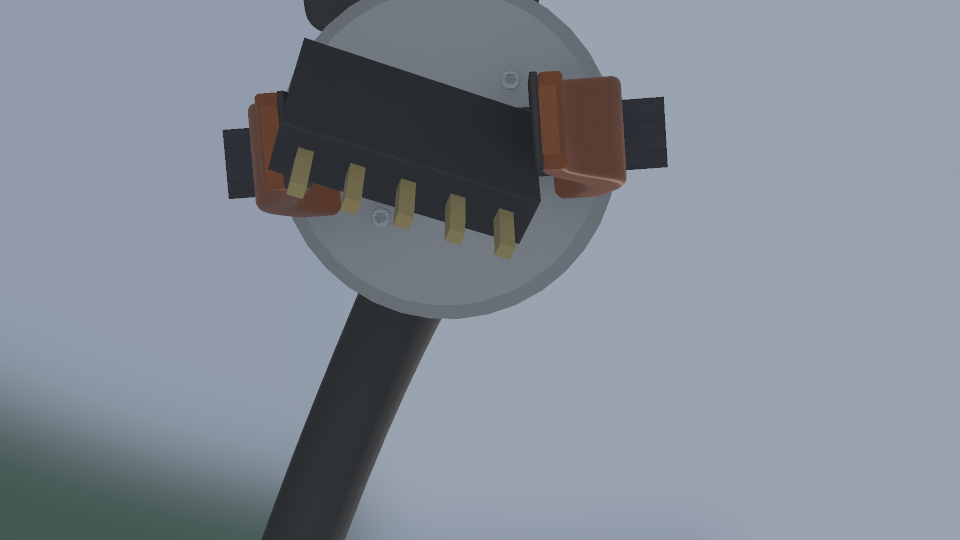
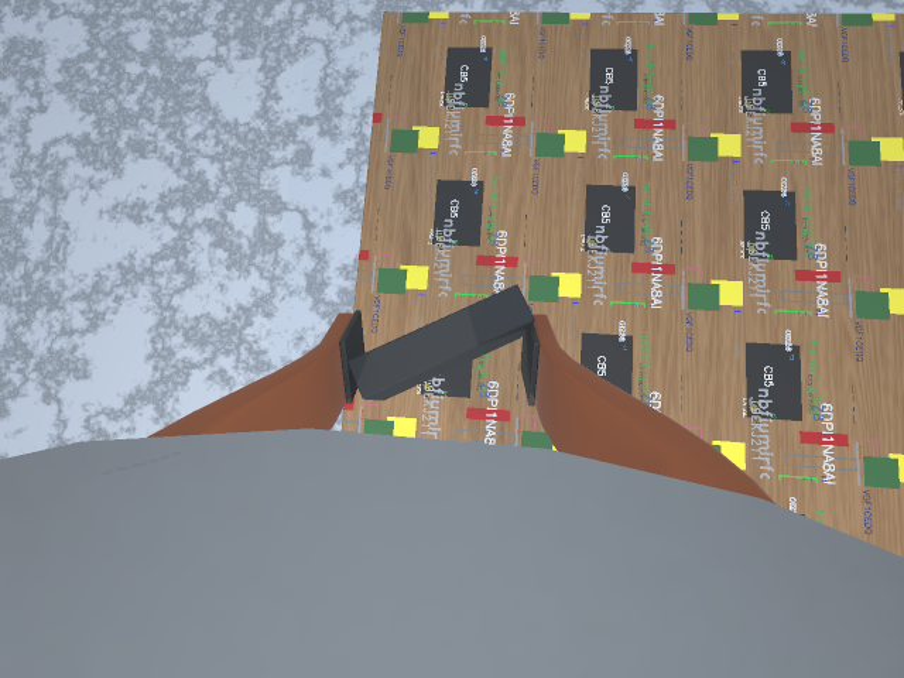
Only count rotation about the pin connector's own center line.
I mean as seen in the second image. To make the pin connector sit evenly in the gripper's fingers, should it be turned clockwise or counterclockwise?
Clockwise
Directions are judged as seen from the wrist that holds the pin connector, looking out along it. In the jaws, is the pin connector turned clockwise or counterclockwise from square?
Counterclockwise
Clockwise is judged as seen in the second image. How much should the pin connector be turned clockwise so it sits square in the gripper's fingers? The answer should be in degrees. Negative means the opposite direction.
25
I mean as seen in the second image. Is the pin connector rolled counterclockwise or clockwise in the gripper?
Counterclockwise
